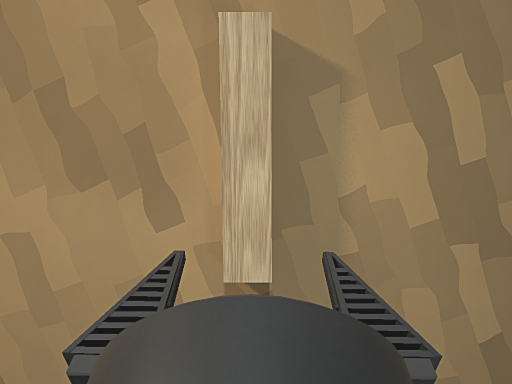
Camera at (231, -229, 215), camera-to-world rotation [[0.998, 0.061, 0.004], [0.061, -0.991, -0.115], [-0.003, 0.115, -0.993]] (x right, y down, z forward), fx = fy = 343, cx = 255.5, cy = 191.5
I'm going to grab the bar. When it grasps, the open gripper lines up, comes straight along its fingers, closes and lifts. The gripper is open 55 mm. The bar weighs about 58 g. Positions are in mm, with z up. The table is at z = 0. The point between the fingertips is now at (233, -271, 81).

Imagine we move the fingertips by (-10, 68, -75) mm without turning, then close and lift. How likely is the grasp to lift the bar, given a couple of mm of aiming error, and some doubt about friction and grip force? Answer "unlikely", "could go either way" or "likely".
likely
